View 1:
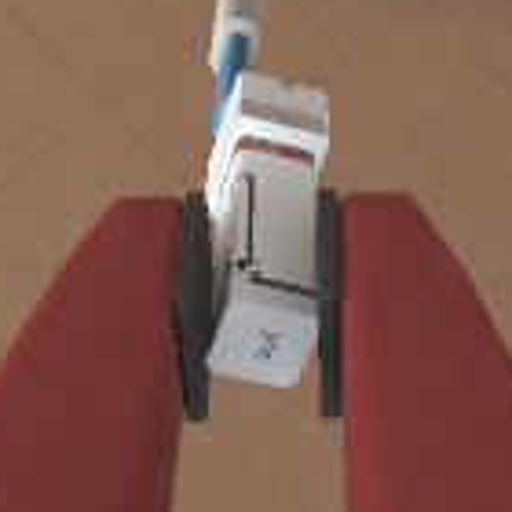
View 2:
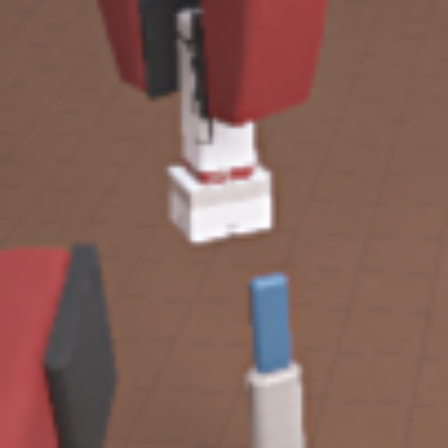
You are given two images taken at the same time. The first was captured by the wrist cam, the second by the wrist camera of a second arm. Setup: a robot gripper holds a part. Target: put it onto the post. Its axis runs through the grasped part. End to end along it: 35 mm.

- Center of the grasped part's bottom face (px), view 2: (221, 223)
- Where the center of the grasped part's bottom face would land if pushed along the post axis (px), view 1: (269, 86)
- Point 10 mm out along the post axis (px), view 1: (223, 164)
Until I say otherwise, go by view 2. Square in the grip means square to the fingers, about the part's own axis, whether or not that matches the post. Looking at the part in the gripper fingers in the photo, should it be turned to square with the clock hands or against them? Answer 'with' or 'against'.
against
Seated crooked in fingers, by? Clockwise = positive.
+19°
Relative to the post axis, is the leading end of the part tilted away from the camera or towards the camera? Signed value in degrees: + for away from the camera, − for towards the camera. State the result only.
-2
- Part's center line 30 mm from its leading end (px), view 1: (263, 307)
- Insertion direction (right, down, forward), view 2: [0.03, 0.87, 0.48]
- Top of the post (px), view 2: (267, 277)
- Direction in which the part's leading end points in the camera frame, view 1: [-0.01, -0.62, 0.79]
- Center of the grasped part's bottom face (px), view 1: (266, 130)
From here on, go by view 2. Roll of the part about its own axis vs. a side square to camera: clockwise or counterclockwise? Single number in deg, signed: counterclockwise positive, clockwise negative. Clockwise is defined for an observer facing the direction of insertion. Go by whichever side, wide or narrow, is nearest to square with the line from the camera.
20
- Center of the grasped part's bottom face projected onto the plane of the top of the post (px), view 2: (225, 277)
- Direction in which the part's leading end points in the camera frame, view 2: [0.00, 0.90, 0.45]
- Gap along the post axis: 10.3 mm
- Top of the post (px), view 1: (228, 120)
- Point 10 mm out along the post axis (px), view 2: (264, 225)
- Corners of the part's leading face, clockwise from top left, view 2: (170, 219), (249, 204), (273, 227), (192, 243)
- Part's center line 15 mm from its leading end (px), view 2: (218, 138)
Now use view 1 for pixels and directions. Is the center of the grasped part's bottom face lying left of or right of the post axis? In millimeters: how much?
Right, 4.7 mm
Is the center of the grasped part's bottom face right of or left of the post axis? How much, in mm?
Right, 4.7 mm
